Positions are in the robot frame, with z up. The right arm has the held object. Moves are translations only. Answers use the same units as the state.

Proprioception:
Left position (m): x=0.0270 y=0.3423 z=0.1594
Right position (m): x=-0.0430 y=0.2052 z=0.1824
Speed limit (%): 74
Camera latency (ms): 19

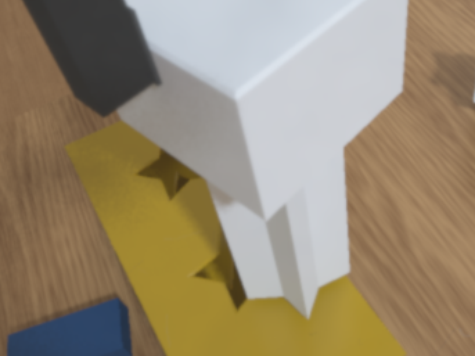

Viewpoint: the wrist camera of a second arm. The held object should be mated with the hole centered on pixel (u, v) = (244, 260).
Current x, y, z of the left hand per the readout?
x=0.0270 y=0.3423 z=0.1594
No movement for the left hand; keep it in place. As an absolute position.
x=0.0270 y=0.3423 z=0.1594
